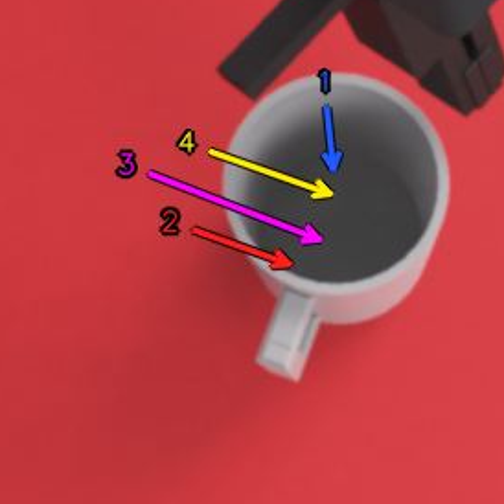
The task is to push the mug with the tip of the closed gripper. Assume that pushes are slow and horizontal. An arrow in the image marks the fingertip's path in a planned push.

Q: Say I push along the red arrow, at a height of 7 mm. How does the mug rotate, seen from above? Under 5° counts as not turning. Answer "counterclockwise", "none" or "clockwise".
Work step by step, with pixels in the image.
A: The push goes from (194, 230) to (289, 264).
In the image, it goes mostly right.
The center of mass is at (333, 229). Projected to the push's height, it's at (334, 244).
The push's line passes below the center of mass.
Pushing right, below the center of mass, turns it counterclockwise.
Answer: counterclockwise
